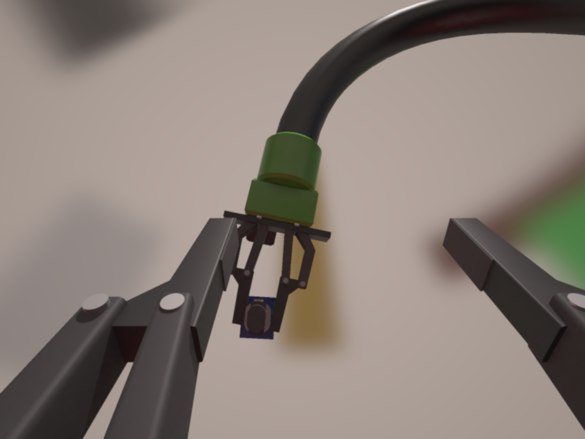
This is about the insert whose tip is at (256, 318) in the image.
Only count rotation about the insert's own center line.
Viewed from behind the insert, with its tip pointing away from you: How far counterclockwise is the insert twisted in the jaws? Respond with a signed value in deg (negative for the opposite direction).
-8

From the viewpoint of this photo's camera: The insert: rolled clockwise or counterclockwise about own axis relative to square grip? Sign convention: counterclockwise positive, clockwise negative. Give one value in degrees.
8

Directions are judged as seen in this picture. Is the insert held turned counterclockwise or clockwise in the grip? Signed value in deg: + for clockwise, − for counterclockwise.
-8

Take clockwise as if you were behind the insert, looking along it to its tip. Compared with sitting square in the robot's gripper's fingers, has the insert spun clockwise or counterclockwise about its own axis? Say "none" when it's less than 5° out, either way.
Clockwise
